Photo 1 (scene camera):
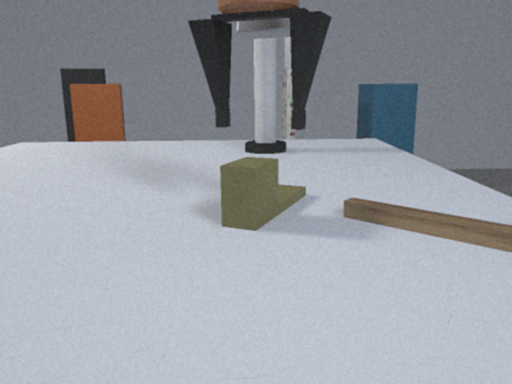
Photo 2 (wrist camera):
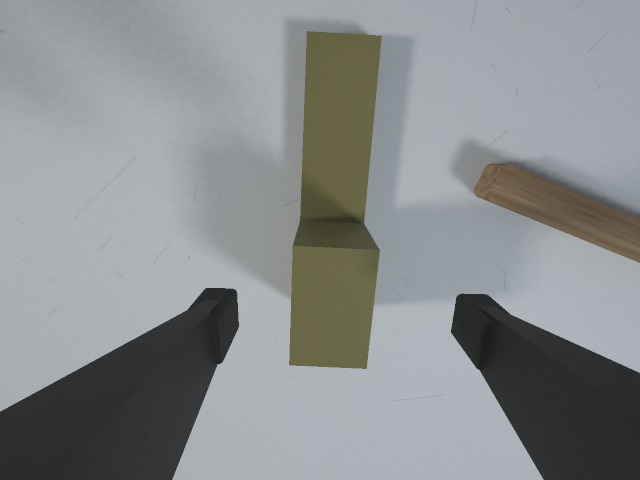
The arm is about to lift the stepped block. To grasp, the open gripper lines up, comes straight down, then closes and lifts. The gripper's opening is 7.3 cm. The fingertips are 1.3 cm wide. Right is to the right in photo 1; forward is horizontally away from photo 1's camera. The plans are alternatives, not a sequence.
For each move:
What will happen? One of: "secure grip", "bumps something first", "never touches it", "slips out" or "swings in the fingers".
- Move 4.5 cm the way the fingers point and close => secure grip
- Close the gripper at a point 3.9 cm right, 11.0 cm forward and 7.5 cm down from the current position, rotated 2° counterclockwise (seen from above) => never touches it
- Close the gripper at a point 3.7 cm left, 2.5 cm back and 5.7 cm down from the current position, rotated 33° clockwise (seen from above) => slips out
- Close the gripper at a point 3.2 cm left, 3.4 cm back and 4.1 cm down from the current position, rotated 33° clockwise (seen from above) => slips out
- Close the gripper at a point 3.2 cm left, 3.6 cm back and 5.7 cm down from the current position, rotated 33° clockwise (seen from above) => slips out
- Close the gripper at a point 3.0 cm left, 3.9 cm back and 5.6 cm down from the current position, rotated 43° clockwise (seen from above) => slips out
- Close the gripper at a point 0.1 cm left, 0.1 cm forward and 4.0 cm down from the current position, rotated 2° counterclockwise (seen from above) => secure grip
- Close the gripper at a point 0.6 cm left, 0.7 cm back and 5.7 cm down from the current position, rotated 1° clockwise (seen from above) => secure grip
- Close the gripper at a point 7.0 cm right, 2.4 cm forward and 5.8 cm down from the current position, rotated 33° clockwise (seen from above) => never touches it
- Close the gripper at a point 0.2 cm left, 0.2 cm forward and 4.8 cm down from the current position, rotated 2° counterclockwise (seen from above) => secure grip
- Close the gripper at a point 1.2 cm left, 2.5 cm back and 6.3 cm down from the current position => secure grip
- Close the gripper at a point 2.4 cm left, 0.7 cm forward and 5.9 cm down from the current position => bumps something first
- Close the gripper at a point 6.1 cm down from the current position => secure grip
